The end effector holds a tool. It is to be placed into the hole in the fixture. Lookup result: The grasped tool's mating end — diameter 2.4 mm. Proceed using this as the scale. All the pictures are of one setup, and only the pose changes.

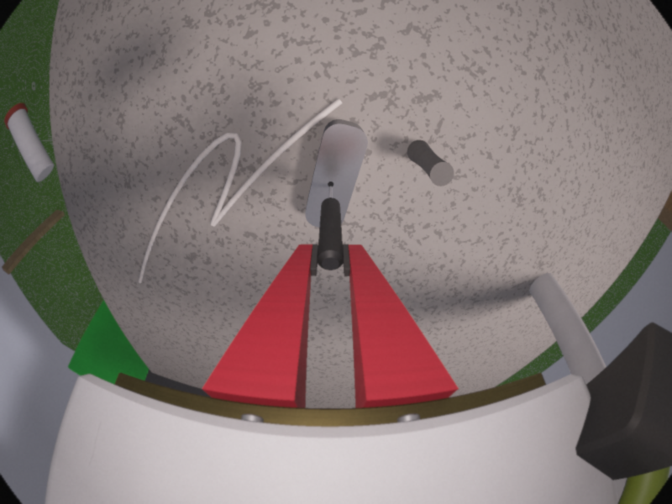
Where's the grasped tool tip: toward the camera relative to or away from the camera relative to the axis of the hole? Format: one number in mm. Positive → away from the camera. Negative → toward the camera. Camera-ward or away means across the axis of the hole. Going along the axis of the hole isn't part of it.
1
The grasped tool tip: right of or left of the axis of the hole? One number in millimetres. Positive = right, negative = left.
0
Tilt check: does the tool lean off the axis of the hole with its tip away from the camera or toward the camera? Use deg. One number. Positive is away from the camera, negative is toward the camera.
0
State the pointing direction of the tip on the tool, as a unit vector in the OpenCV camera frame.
[-0.01, -0.63, 0.78]

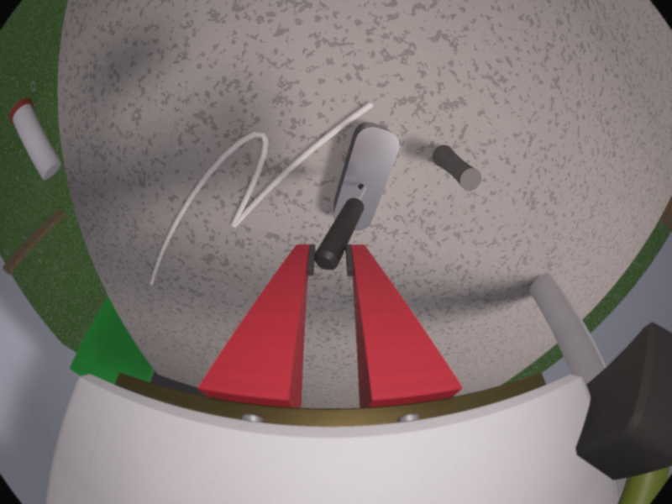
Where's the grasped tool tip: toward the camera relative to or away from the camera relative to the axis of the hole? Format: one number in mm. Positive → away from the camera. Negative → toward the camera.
-1
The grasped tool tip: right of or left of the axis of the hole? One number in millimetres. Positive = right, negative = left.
3
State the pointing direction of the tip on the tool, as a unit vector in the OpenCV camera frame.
[0.31, -0.62, 0.72]

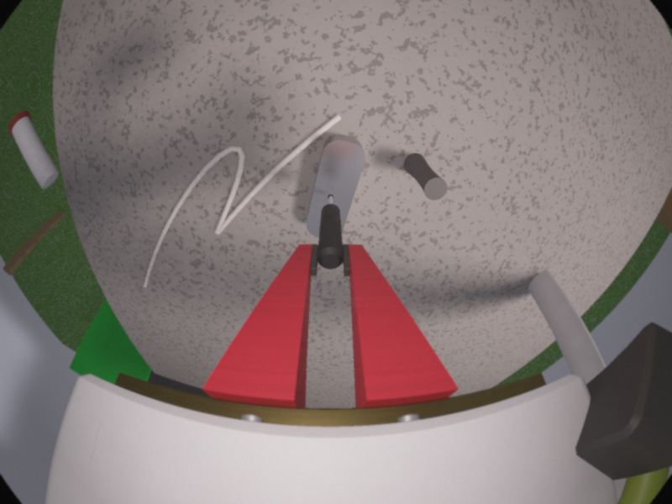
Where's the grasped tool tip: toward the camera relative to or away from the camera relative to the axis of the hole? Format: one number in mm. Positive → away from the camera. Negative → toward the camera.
-3
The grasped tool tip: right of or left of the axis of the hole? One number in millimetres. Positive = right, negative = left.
0
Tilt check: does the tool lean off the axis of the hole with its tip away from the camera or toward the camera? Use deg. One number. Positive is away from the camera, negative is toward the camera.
6
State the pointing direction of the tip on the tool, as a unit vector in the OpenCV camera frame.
[-0.02, -0.54, 0.84]

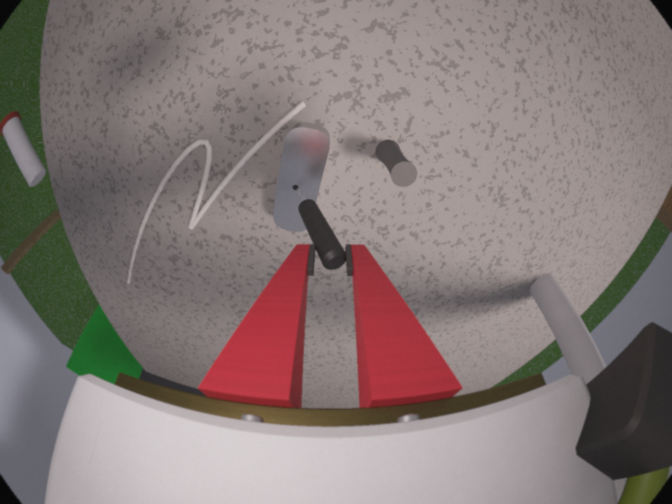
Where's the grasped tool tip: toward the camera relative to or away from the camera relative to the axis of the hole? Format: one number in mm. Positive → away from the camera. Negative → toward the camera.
-1
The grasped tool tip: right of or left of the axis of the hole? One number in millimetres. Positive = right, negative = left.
2
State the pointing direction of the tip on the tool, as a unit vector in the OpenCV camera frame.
[-0.33, -0.60, 0.73]

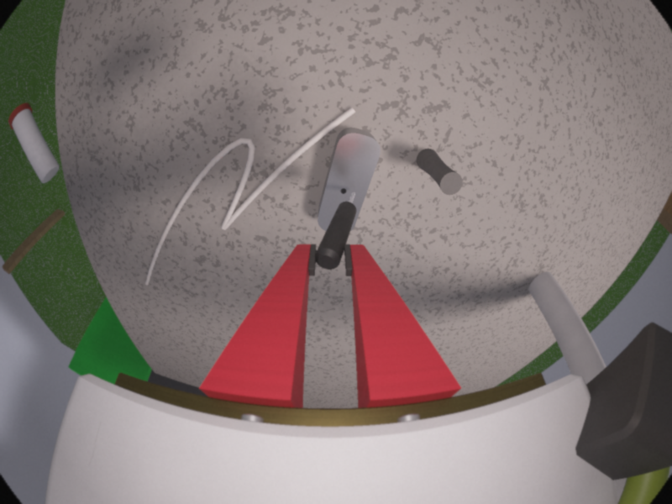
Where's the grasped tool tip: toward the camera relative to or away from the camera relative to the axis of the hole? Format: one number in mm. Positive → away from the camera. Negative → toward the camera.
0
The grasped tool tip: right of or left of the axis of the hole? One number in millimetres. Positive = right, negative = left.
7
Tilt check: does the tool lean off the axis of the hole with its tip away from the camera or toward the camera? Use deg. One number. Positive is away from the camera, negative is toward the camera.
5
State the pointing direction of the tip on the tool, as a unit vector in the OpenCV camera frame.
[0.21, -0.57, 0.79]

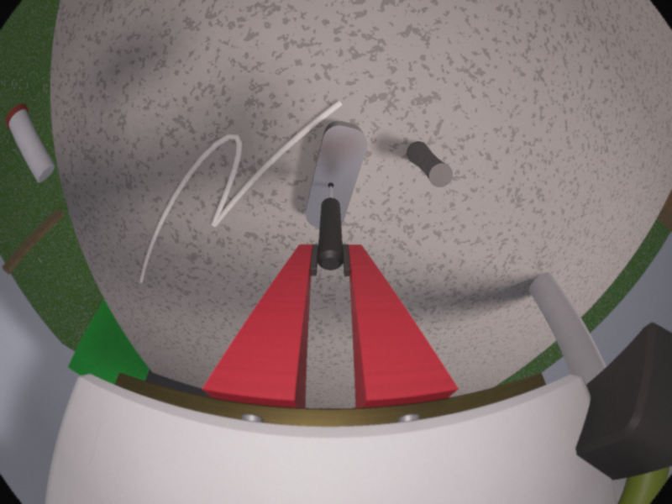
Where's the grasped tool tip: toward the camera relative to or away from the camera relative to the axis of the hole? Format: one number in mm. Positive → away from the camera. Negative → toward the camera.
0
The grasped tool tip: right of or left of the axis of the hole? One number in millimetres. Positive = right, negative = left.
0
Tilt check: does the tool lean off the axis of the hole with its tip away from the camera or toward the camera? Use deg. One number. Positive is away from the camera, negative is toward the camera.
0
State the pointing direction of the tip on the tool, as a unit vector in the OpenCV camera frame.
[-0.01, -0.63, 0.78]

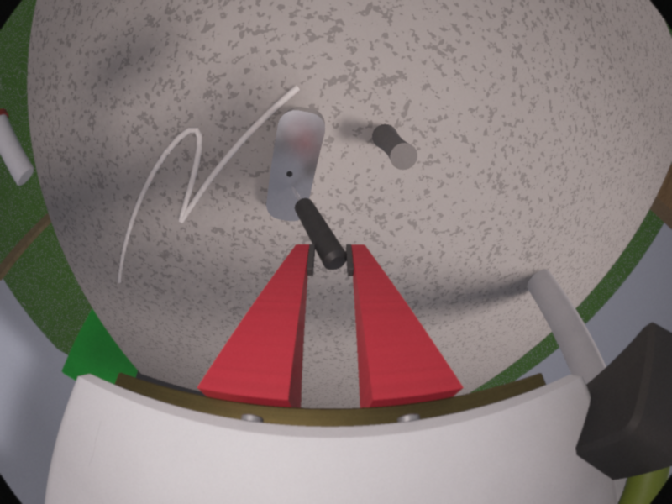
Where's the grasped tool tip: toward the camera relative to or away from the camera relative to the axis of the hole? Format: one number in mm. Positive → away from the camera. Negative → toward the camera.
8
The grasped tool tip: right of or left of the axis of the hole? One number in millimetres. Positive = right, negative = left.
4
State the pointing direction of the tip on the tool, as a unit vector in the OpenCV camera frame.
[-0.37, -0.61, 0.70]

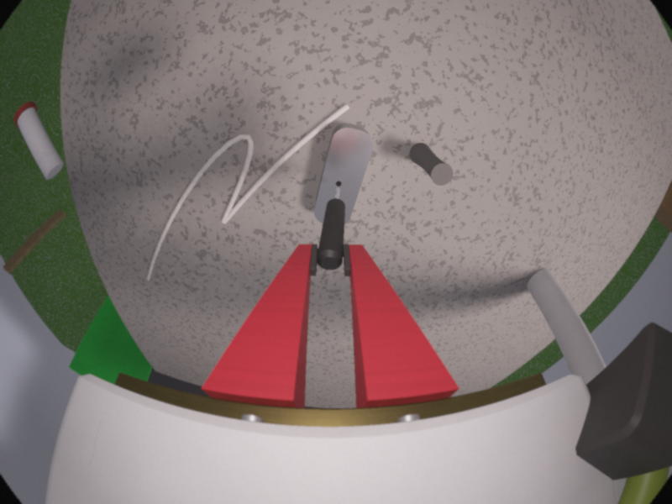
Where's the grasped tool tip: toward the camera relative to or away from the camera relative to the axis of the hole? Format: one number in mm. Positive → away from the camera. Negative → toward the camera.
-2
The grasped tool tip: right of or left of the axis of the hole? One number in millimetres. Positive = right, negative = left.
0
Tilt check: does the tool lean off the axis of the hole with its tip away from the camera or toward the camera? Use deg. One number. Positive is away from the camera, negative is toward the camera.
1
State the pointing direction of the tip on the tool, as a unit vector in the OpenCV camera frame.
[0.06, -0.62, 0.79]
